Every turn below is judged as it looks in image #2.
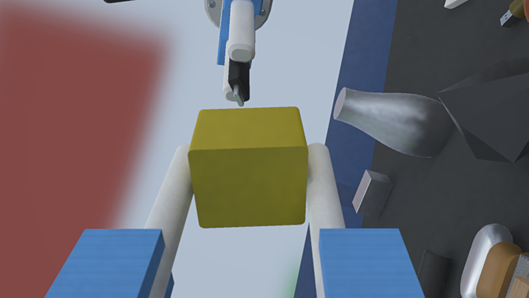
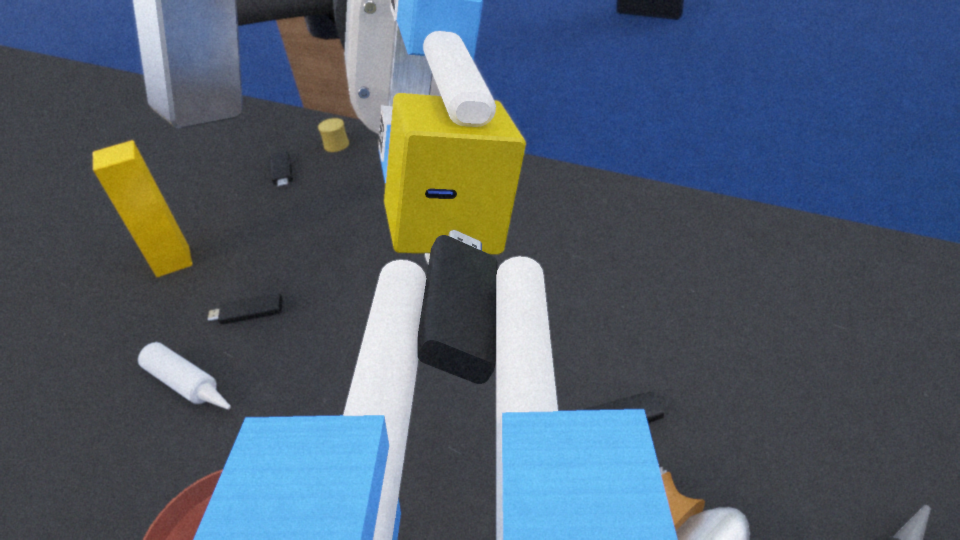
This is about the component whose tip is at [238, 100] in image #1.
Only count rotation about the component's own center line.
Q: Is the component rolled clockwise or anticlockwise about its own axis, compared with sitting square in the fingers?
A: Clockwise
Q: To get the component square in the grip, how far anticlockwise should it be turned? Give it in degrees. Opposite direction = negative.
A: 30
